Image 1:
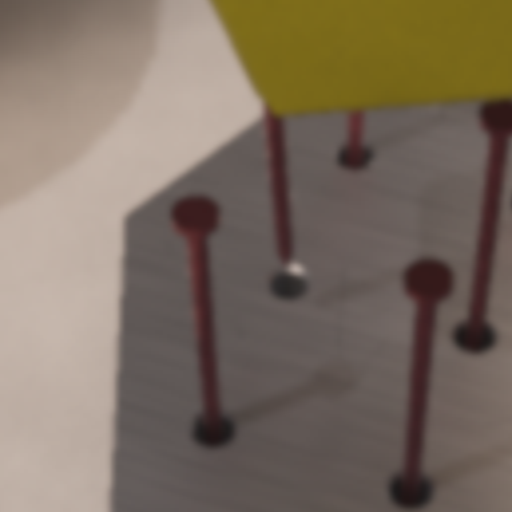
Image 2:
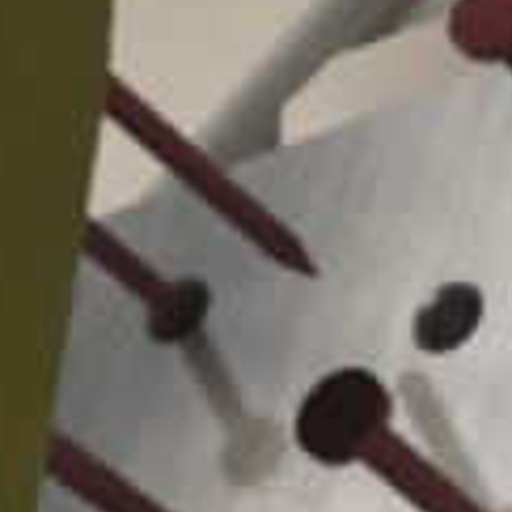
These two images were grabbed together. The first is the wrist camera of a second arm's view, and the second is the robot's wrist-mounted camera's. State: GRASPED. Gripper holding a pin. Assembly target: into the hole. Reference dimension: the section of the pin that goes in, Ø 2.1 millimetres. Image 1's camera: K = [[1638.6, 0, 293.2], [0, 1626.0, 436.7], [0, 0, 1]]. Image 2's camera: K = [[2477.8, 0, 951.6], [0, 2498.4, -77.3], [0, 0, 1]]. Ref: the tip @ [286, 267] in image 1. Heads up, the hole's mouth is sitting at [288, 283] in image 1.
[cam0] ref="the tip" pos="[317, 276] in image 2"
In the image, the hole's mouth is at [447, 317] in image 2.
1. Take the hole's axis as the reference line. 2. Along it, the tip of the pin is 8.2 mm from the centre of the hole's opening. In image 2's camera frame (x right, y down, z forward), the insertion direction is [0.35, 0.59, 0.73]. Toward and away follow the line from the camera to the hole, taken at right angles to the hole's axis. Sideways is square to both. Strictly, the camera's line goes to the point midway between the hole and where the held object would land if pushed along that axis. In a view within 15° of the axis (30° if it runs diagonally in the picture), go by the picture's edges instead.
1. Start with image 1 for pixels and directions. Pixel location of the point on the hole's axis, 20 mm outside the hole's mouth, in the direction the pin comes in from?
[286, 159]
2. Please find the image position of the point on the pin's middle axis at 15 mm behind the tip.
[279, 176]
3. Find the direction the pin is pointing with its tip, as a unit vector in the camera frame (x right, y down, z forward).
[0.05, 0.54, 0.84]
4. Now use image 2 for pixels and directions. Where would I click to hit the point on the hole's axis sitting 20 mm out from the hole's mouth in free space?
[283, 156]
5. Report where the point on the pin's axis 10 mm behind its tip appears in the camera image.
[222, 193]
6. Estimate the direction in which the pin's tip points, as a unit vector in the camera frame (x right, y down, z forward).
[0.40, 0.60, 0.69]
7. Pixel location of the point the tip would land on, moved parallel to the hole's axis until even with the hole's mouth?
[382, 337]
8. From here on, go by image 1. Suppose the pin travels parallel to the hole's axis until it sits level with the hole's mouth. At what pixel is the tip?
[287, 314]
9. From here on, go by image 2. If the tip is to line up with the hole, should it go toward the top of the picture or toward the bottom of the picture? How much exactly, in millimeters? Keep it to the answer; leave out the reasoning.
4 mm up
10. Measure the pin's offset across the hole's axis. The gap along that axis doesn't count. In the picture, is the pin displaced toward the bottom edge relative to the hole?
Yes
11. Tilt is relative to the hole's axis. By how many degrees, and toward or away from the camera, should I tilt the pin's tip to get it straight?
4 degrees, away from the camera.
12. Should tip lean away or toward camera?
away
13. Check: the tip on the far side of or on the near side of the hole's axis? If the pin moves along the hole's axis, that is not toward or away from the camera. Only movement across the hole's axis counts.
Far side
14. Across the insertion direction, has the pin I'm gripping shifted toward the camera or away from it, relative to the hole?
It has shifted away from the camera.
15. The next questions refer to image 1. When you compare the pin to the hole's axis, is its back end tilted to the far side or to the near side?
Near side
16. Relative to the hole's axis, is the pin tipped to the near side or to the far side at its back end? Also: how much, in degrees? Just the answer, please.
3 degrees to the near side
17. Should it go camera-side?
No.
